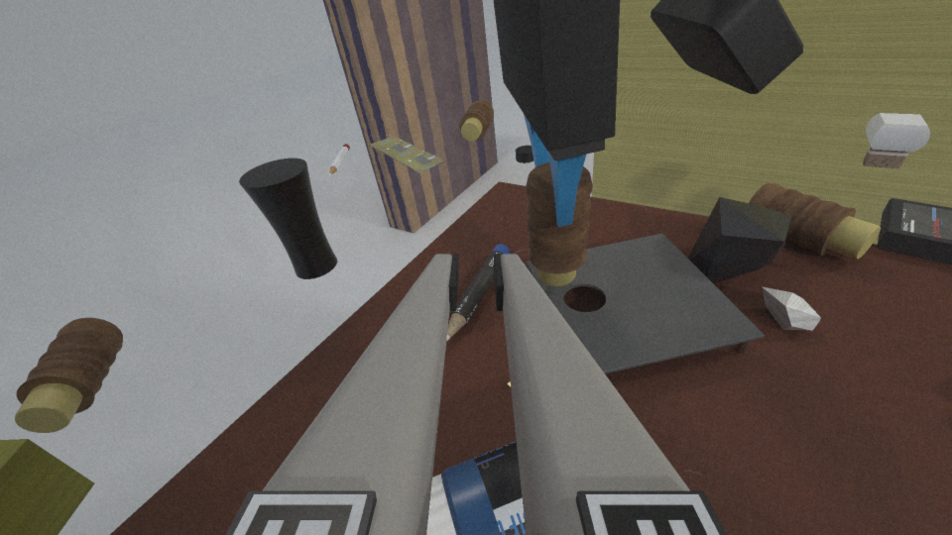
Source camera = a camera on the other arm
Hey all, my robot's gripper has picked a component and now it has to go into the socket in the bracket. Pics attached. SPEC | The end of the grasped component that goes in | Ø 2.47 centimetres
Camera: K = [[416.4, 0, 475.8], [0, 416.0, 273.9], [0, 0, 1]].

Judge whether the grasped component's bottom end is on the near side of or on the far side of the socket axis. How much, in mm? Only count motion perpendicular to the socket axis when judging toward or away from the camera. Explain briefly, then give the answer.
Bottom at (556, 273), socket at (584, 297)
Gap along the axis ≈ 11.1 mm
Pushed straight in, it lands at (556, 286)
Its miss has a component of 10.1 px to the far side
Scale that way ≈ 1.0 px/mm
Offset = 10.1 / 1.0 = 10.1 mm
So: Far side, 10.1 mm

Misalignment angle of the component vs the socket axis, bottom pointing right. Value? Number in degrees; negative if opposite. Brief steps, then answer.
Bottom at (556, 273)
30 mm back along its center line: (557, 238)
If it were straight, that would be at (556, 236)
The difference has a component of 0.9 px right
At about 1.65 px/mm, that's 0.9 / 1.65 = 0.5 mm
Its upper end leans asin(0.5 / 30) = 1° that way, so its bottom points left
So: -1

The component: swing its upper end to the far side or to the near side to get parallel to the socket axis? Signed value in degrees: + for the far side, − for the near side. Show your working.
If it were straight, the component would be seen about 51° from end-on
It's seen about 46° from end-on
Its upper end leans 51 - 46 = 5° to the near side, so its bottom points to the far side
So: +5

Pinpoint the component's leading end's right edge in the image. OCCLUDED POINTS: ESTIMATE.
(574, 274)

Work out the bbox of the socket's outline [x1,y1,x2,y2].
[563, 284, 606, 312]

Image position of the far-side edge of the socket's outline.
(584, 284)

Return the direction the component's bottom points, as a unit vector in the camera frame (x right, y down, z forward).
[0.12, 0.72, 0.69]

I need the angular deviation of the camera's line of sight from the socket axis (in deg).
48°
